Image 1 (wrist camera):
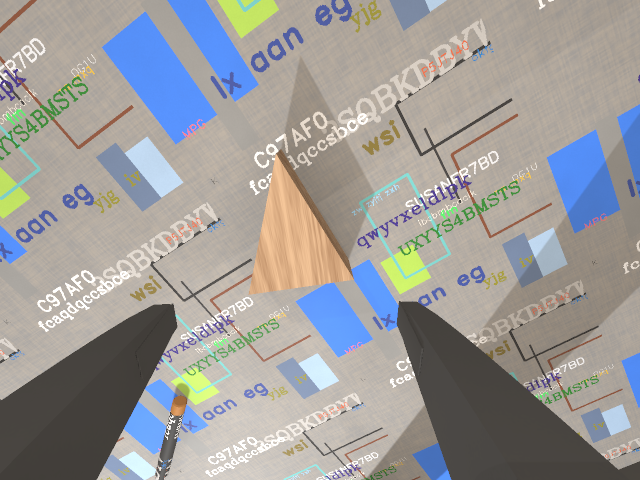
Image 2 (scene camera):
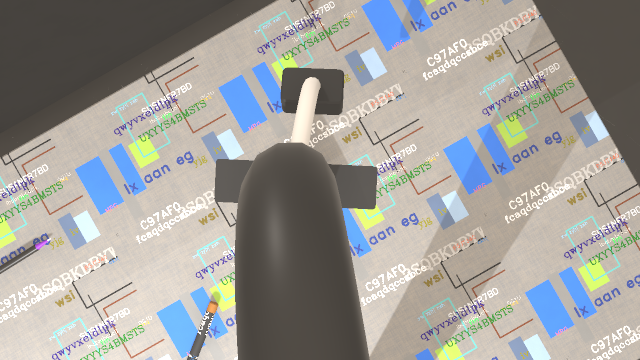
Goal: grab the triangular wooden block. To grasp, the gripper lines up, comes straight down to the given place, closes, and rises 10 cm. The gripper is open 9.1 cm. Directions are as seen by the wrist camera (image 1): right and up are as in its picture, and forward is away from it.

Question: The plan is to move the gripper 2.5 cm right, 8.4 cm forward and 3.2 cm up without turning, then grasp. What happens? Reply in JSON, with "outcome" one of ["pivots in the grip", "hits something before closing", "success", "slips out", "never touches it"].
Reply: {"outcome": "hits something before closing"}

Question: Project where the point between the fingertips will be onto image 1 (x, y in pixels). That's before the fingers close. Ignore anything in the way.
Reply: (337, 236)

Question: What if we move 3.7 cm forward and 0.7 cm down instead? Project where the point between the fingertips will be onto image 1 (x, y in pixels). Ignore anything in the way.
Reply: (294, 311)

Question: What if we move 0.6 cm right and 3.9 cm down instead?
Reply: (302, 408)
